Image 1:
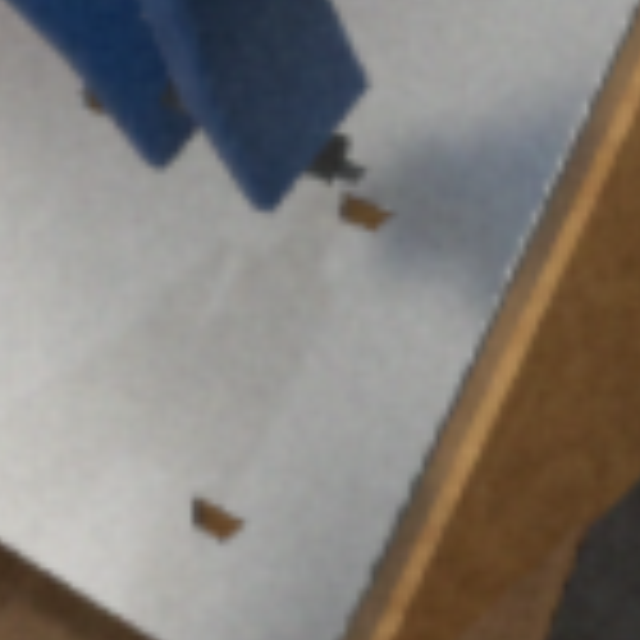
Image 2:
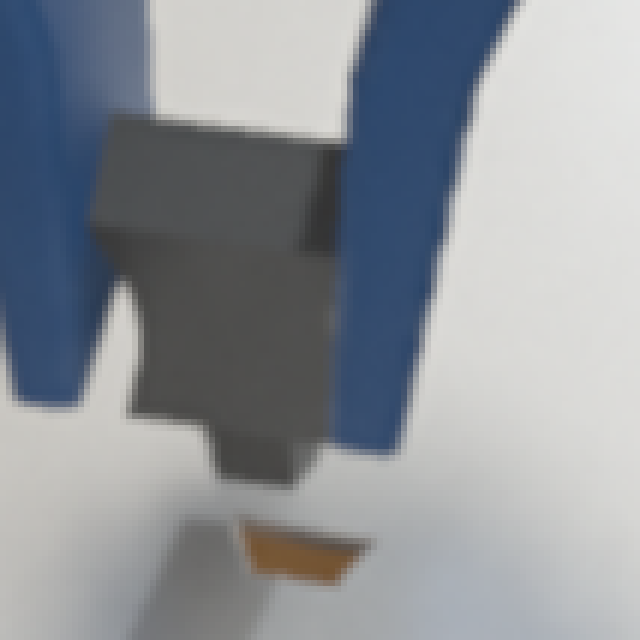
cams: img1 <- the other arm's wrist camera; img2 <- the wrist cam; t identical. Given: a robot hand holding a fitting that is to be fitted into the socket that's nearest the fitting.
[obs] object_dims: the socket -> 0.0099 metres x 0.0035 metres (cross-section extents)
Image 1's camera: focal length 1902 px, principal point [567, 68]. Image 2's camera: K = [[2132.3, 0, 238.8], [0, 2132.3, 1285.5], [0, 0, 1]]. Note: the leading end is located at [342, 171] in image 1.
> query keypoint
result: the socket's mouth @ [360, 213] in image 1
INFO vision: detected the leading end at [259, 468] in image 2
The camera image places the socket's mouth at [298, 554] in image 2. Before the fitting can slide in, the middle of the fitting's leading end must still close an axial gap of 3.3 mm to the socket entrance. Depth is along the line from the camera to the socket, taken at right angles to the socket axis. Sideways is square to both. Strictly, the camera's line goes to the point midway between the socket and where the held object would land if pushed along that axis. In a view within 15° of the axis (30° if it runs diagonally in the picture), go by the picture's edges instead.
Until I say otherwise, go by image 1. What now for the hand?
Move the fitting 0.0038 m toward the bottom of the picture and 0.0039 m nearer to the camera. Then push it straight in.
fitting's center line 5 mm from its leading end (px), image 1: [323, 160]
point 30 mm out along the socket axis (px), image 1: [238, 145]
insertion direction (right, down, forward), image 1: [0.42, 0.35, 0.84]
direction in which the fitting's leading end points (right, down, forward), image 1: [0.42, 0.35, 0.84]
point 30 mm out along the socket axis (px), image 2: [278, 316]
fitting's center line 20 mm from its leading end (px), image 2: [241, 305]
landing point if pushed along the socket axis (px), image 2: [262, 491]
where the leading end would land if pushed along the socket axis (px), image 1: [355, 178]
